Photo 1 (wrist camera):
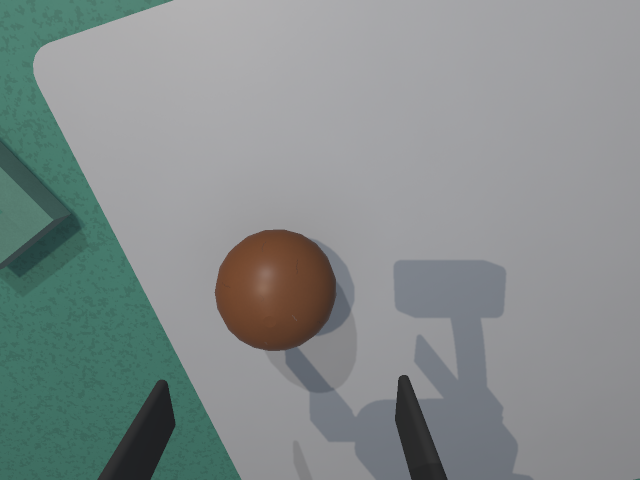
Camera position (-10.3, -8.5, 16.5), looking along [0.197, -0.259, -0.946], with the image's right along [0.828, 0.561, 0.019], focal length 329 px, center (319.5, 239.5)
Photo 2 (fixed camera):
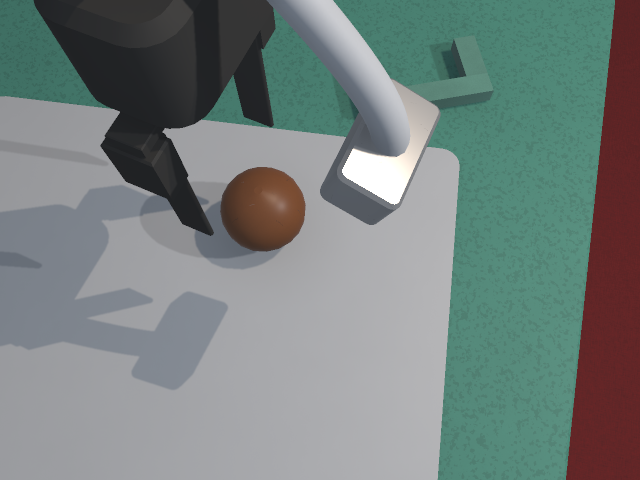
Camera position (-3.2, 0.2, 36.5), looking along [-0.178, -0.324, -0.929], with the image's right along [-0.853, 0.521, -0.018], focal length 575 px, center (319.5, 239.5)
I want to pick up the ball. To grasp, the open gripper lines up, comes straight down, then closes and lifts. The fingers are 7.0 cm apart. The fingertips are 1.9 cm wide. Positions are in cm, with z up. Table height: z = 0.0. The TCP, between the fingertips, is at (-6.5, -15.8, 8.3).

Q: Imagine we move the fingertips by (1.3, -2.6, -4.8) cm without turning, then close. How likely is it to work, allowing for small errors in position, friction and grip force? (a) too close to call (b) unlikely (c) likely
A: b

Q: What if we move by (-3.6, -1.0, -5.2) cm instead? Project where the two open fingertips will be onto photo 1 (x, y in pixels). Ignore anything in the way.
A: (137, 290) and (293, 288)

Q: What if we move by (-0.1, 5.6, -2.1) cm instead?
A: (272, 237) and (483, 234)

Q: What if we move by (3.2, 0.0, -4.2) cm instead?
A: (274, 358) and (428, 356)

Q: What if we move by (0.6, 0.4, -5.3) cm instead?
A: (234, 313) and (384, 310)
